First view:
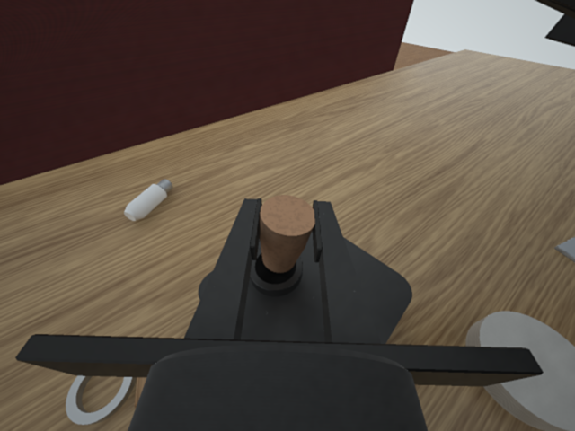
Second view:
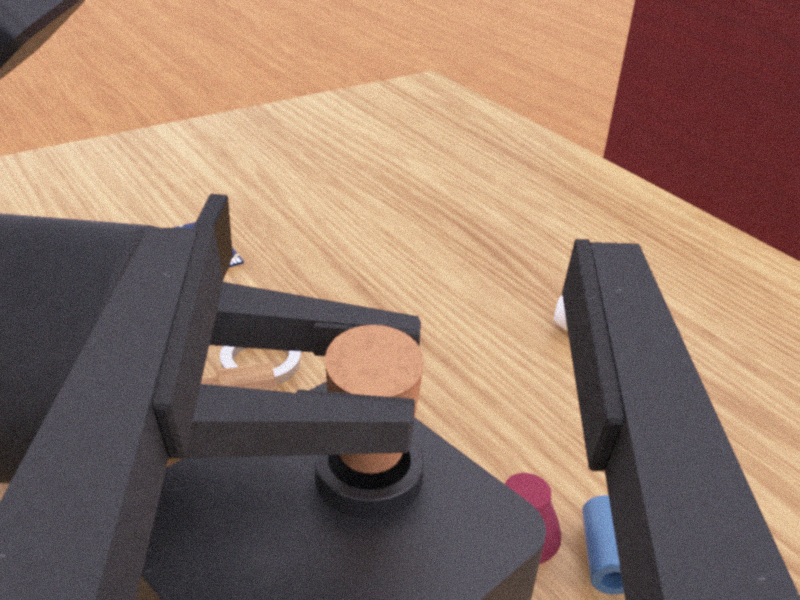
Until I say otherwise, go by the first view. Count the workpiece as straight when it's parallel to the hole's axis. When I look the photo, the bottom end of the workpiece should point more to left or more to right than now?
right
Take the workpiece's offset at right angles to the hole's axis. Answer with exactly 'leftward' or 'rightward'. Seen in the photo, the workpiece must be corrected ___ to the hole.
leftward
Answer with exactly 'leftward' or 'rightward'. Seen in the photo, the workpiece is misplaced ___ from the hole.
rightward
